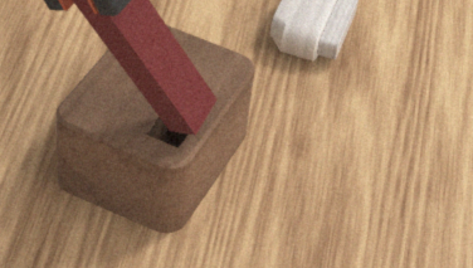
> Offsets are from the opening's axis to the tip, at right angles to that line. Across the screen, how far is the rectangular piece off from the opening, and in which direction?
5.9 mm to the right
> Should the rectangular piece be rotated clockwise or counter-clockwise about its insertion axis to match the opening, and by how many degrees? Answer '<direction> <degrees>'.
counter-clockwise 4
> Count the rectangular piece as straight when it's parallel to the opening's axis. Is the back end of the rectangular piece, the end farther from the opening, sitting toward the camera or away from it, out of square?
Toward the camera
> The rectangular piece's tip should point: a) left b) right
a
